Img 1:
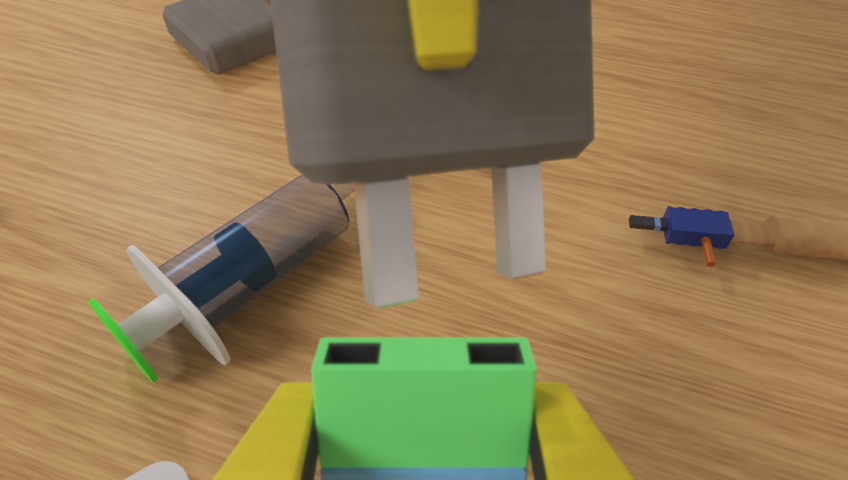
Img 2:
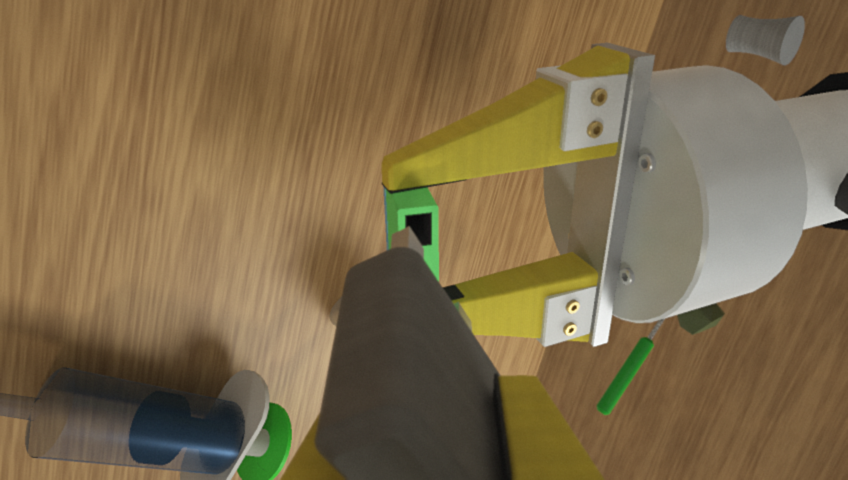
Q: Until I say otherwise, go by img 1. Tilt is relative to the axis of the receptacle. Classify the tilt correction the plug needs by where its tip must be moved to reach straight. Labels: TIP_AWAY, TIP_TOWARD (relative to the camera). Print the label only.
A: TIP_AWAY
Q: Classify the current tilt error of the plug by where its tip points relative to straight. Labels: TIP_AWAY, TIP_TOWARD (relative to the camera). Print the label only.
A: TIP_TOWARD
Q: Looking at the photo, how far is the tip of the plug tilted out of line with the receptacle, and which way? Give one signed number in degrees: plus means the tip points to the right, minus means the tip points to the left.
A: 5°
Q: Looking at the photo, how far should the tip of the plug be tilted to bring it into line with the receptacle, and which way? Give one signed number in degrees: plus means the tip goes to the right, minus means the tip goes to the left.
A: -5°
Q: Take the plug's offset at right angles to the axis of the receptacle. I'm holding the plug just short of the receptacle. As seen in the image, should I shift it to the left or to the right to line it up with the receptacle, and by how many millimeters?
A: To the left, 5.3 mm
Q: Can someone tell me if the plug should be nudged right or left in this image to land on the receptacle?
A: It should be nudged left.
